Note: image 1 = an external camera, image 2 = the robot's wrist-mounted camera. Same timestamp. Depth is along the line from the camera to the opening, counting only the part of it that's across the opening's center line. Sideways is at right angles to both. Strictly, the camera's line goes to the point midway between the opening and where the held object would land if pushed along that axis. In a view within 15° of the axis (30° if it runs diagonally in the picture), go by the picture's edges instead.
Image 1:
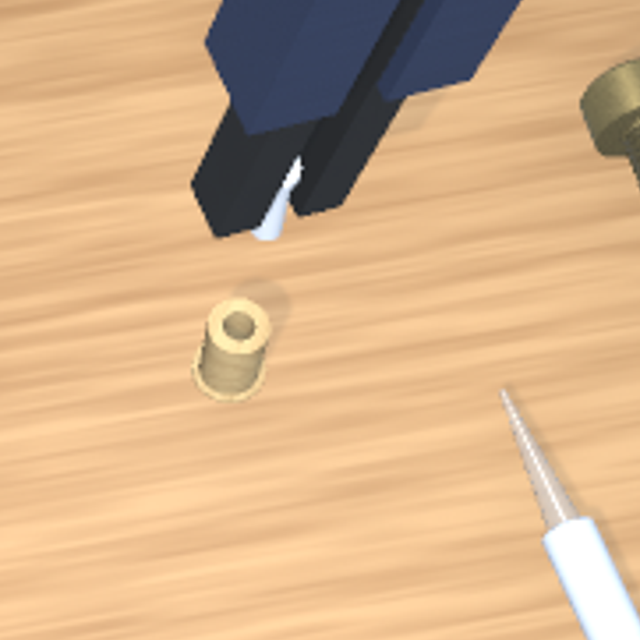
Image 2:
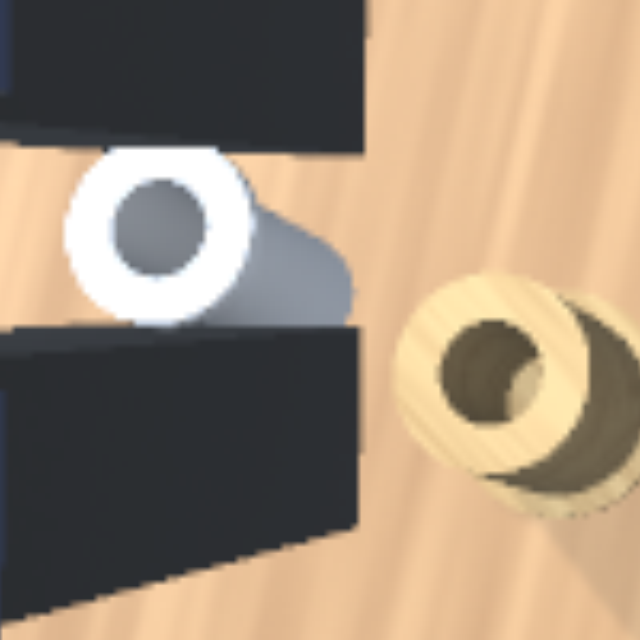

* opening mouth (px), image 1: (239, 326)
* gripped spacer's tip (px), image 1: (265, 226)
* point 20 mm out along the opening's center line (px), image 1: (247, 291)
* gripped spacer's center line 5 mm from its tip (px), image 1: (268, 216)
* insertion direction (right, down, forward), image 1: [0.00, 0.40, 0.92]
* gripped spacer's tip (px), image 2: (294, 294)
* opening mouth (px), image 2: (490, 372)
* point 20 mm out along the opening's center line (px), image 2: (428, 344)
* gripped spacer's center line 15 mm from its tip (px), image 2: (225, 261)
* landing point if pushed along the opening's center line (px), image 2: (490, 381)
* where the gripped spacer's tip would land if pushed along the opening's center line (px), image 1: (241, 325)
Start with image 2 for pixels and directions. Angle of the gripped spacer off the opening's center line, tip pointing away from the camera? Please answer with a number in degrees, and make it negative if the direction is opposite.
1
